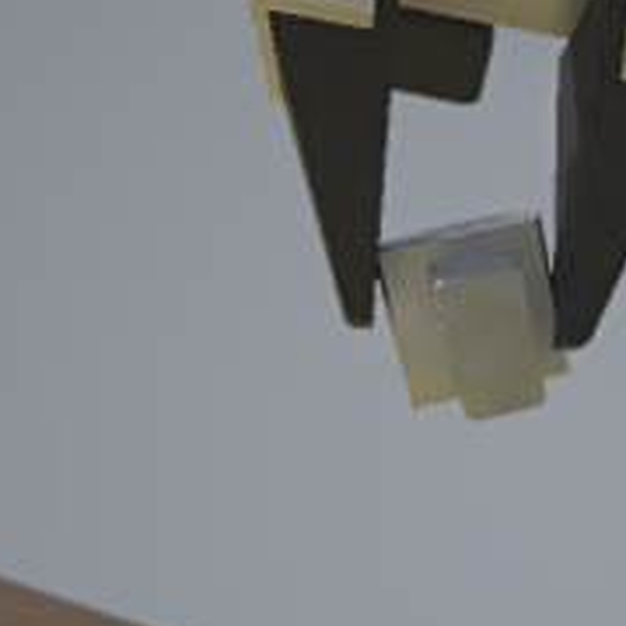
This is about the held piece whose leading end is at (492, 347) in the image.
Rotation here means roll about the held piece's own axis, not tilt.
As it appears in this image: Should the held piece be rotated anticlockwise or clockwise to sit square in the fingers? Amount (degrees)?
clockwise, 20°

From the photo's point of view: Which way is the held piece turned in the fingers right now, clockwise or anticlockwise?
anticlockwise

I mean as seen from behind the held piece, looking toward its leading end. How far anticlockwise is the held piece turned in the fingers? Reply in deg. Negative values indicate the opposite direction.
-20

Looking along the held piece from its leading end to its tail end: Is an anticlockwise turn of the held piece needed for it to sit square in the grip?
no
